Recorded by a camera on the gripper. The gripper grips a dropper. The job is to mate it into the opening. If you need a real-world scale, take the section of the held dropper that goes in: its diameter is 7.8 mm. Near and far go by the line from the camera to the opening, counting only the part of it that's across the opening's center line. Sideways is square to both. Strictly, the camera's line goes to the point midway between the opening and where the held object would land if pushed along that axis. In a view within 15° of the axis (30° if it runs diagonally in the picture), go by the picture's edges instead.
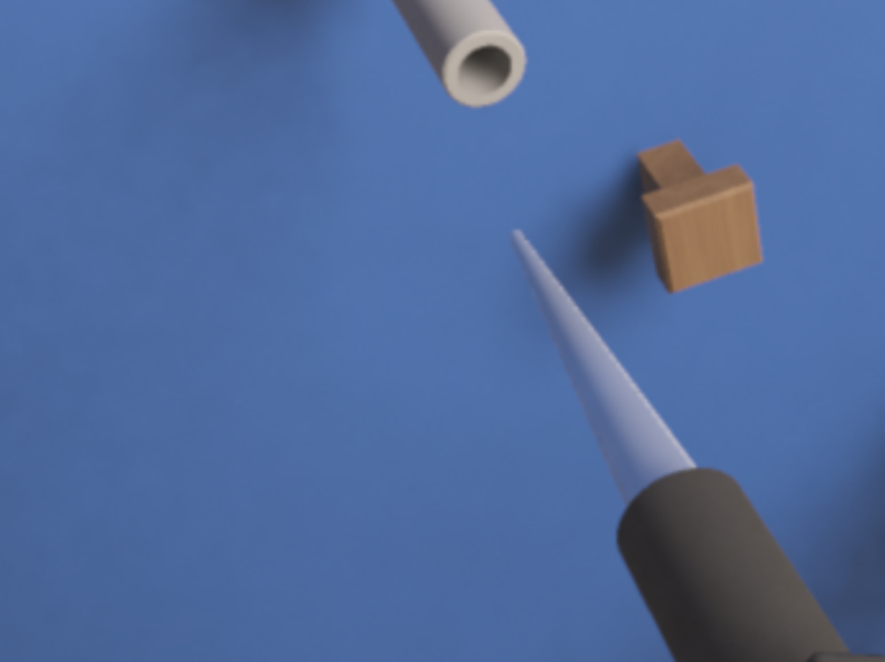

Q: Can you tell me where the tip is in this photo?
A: (514, 235)

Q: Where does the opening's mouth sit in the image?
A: (484, 70)

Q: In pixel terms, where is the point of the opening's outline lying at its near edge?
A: (472, 50)

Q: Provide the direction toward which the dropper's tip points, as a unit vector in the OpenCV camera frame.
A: [-0.26, -0.47, 0.84]

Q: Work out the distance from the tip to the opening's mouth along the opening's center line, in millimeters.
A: 39 mm

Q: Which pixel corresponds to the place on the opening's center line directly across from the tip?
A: (588, 228)

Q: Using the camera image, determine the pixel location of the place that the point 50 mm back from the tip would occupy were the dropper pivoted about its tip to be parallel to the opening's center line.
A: (701, 558)

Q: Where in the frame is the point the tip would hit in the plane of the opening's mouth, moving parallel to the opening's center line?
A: (420, 73)

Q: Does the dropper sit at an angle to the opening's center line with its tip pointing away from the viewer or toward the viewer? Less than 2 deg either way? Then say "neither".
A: away

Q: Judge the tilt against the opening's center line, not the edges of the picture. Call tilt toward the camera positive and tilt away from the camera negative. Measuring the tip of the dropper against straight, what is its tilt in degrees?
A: -9°

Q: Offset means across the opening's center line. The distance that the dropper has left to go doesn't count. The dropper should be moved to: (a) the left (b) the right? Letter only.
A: b

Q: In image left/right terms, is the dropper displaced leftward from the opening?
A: Yes

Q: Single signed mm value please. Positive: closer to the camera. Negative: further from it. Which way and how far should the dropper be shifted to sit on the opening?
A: -6

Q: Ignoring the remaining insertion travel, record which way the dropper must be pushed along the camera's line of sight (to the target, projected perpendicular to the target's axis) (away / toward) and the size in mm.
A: Away, 6 mm

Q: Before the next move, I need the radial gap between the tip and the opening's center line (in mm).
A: 10 mm
